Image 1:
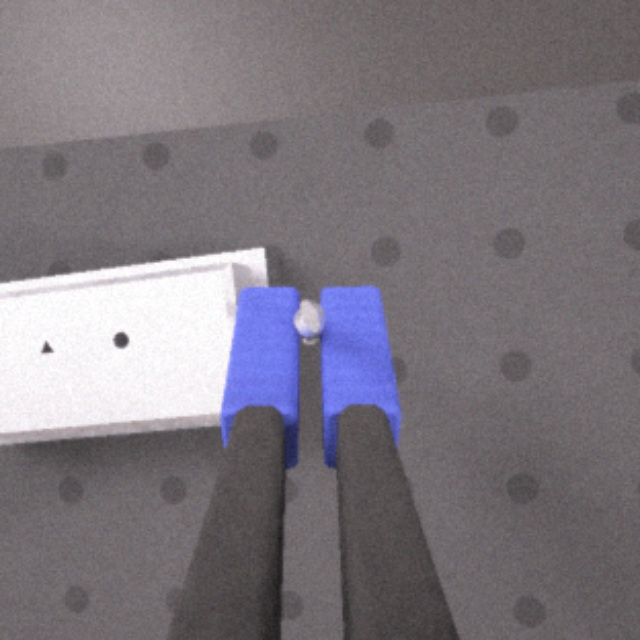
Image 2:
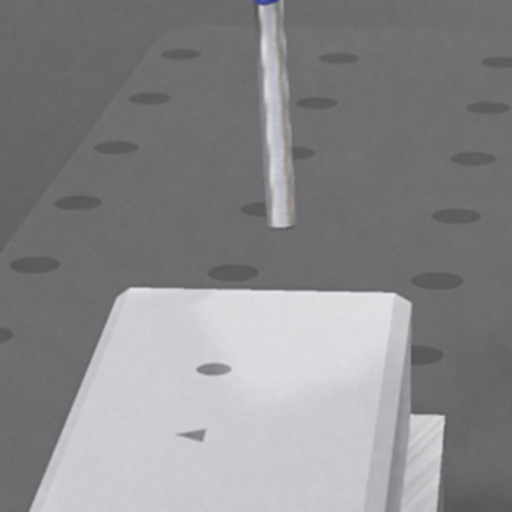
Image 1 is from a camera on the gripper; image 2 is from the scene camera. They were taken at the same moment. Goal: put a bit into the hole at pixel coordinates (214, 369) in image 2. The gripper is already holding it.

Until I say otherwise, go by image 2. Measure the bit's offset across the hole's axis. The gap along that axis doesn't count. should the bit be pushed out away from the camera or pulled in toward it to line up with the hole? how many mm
pulled in toward the camera, 39.6 mm
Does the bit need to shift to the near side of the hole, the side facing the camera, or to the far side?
near
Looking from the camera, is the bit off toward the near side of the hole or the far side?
Far side
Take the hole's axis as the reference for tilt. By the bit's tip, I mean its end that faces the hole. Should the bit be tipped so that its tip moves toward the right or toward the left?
Its tip should move toward the left.
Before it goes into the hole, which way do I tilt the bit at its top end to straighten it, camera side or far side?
Camera side
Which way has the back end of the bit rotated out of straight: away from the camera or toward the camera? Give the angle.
Away from the camera, 11°
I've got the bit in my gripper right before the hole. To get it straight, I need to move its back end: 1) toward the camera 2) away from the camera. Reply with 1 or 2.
1
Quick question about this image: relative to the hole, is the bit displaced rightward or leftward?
It's displaced rightward.
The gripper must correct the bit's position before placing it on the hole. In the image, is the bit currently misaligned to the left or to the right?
To the right
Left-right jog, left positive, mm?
7.5 mm
